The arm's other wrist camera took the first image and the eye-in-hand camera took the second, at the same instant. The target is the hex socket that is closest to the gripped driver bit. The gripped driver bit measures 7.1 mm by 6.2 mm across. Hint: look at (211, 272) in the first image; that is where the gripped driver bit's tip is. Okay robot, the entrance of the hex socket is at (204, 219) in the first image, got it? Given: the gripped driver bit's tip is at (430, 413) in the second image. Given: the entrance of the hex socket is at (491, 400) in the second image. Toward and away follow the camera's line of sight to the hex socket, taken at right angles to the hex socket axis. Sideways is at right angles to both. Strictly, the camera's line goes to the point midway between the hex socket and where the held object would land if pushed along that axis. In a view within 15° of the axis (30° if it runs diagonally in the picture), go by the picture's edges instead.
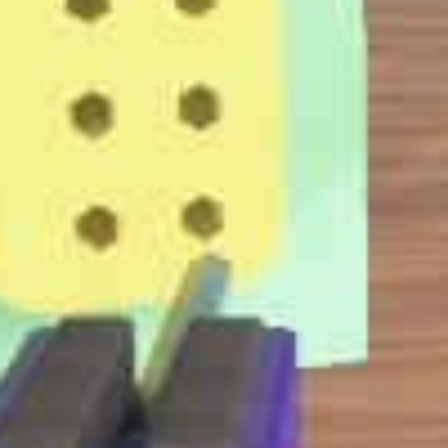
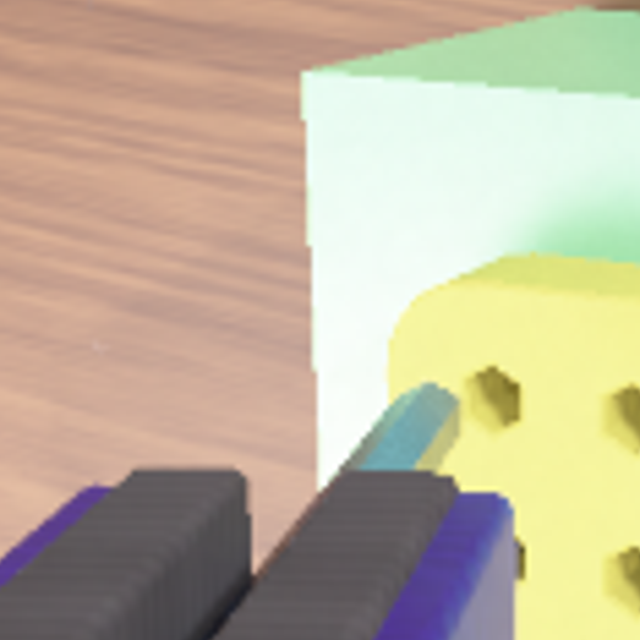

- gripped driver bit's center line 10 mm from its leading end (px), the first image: (202, 295)
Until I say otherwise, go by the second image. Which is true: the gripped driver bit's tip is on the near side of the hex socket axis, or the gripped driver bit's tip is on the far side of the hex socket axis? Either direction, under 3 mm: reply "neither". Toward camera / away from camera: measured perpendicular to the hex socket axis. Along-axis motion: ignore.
near side
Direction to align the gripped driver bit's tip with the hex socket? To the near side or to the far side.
far side
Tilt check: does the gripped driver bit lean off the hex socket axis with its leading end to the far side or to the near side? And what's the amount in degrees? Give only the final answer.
19° to the far side
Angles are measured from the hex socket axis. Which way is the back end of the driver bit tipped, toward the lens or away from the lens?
Toward the lens
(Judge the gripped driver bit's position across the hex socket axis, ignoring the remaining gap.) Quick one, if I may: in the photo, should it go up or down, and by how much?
Down, 2 mm
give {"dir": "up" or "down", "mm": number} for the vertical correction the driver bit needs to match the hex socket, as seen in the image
{"dir": "down", "mm": 2}
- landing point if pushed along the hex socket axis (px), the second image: (515, 367)
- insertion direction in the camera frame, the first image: [-0.35, -0.18, 0.92]
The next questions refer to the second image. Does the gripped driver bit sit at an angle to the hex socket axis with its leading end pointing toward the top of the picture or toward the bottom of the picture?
up
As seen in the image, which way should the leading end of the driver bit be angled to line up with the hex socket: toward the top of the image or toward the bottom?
bottom
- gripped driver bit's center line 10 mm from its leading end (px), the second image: (407, 446)
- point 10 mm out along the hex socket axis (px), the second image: (438, 430)
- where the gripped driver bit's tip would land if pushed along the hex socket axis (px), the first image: (186, 246)
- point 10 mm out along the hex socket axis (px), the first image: (220, 235)
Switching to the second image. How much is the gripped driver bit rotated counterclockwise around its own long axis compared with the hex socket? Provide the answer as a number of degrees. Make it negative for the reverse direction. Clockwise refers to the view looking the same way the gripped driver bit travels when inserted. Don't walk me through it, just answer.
0
